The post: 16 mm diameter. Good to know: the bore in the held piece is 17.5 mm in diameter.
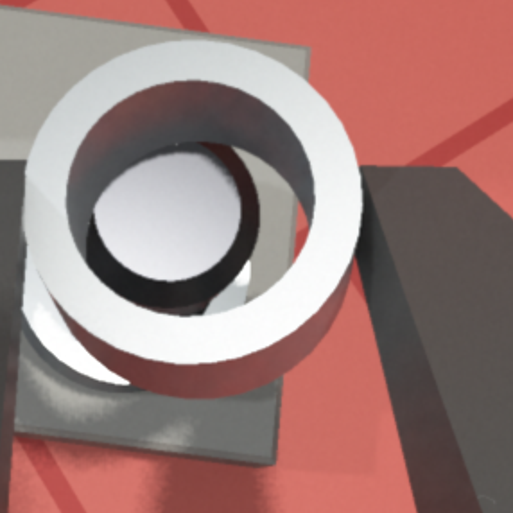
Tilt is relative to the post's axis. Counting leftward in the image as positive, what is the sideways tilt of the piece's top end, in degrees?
10.1°
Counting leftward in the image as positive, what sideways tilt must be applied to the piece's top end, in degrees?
-10.1°
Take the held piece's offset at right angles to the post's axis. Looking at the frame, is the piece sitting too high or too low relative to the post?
Too low
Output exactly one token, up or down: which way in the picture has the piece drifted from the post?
down
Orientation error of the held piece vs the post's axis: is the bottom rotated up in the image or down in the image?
down
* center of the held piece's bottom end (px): [197, 247]
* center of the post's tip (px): [167, 207]
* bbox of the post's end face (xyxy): [94, 135, 240, 280]
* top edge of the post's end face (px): [166, 135]
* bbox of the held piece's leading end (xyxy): [47, 105, 352, 398]
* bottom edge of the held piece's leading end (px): [200, 399]
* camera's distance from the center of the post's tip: 12.7 cm
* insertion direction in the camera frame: [-0.05, 0.26, 0.96]
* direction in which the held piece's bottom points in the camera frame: [0.13, 0.38, 0.92]
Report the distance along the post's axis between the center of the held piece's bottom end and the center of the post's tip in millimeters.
Unclear from nearly end-on: probably 0 to 9 mm. A side view would help.
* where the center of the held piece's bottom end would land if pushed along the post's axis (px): [189, 256]
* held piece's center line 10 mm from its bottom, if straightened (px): [216, 224]
